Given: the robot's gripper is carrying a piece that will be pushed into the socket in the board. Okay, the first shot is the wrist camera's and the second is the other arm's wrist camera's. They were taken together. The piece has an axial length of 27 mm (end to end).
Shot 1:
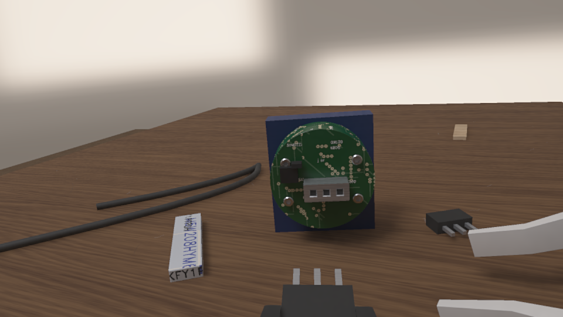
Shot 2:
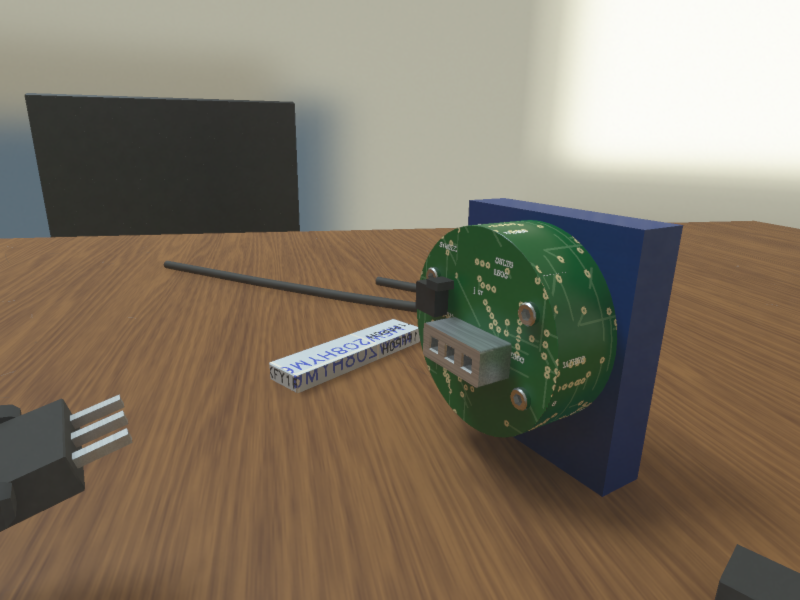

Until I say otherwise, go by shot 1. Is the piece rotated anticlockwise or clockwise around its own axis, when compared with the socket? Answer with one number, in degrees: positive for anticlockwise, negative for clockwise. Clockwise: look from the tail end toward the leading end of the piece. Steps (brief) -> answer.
Across its leading end, its midline runs from (293, 270) to (340, 271)
Matched to the socket, that would run from (293, 271) to (340, 270)
So it's rolled about 2° clockwise
So: -2
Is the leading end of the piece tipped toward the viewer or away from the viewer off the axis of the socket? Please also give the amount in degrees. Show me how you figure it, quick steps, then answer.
If it were straight, the piece would be seen about 32° from end-on
It's seen about 47° from end-on
Its tail end leans 47 - 32 = 15° away from the viewer, so its leading end points toward the viewer
So: Toward, 15°
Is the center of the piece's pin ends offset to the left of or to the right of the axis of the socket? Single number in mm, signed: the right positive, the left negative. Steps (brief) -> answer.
Leading end at (317, 270), socket at (326, 192)
Gap along the axis ≈ 85.1 mm
Pushed straight in, it lands at (315, 192)
Its miss has a component of 10.6 px to the left
Scale that way ≈ 1.68 px/mm
Offset = 10.6 / 1.68 = 6.3 mm
So: -6.3
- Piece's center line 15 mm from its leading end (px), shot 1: (317, 302)
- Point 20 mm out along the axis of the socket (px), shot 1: (327, 205)
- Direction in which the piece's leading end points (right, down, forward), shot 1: [0.06, -0.51, 0.86]
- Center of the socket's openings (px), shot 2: (449, 353)
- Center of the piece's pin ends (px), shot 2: (125, 417)
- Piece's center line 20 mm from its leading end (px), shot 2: (24, 462)
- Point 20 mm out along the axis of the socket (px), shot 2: (391, 367)
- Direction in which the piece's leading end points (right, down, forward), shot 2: [0.83, -0.38, 0.41]
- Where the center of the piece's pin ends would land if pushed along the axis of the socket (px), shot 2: (436, 345)
